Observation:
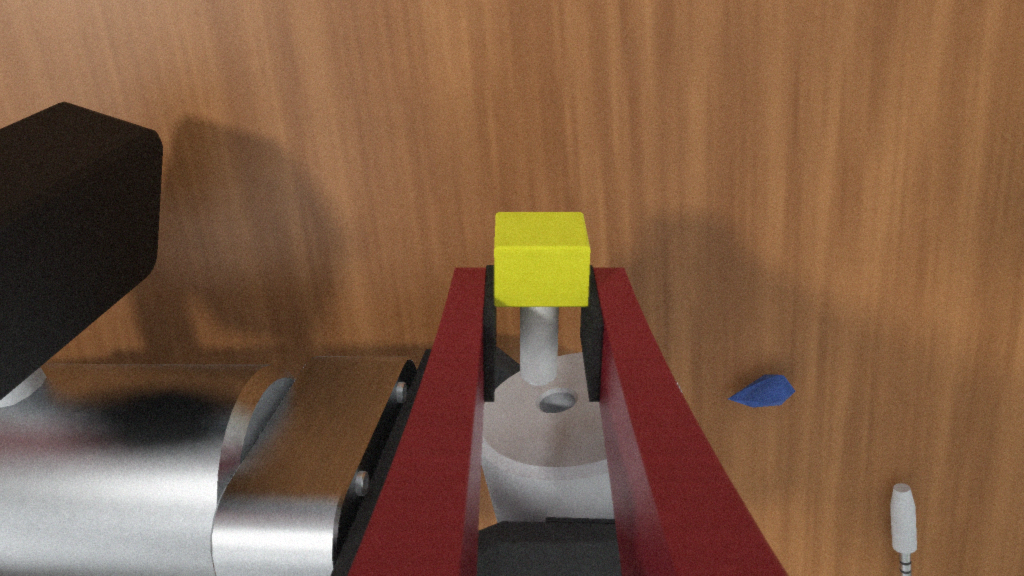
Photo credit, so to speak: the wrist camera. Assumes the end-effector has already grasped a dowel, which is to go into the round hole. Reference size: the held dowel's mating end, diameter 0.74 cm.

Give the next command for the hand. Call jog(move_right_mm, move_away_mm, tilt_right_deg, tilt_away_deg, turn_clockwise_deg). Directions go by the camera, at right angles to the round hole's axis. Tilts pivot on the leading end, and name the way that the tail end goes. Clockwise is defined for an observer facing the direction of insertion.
jog(2.7, 8.8, -12, 2, 0)
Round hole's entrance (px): (556, 400)
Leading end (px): (538, 378)
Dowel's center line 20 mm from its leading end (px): (539, 288)
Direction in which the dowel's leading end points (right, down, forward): [0.00, 0.89, 0.45]
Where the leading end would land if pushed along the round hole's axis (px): (549, 426)
